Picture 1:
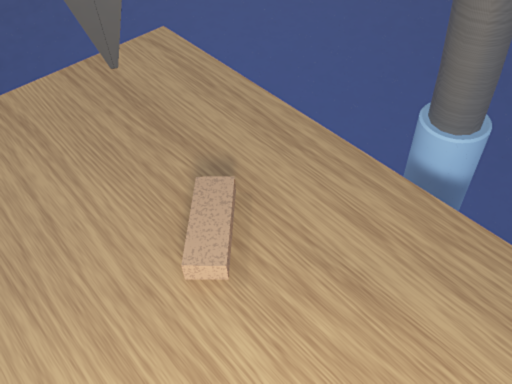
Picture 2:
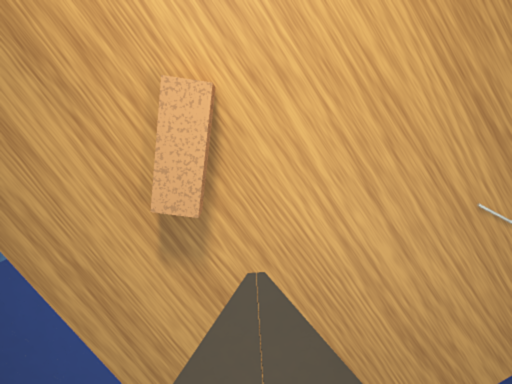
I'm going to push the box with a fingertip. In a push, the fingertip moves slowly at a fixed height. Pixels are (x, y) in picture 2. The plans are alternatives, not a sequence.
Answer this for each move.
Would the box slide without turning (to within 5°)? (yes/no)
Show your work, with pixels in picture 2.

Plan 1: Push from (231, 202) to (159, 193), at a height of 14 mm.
Center of mass: (183, 149)
Looking along the push, its line passes 46 mm left of the center of mass.
Pushing on the left turns it clockwise.
Answer: no

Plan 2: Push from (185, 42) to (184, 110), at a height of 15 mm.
Center of mass: (183, 149)
Looking along the push, its line passes 1 mm left of the center of mass.
That leaves almost no lever to turn it.
Answer: yes

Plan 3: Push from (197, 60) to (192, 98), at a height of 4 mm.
Center of mass: (183, 149)
The line of the push goes through the center of mass.
That leaves almost no lever to turn it.
Answer: yes
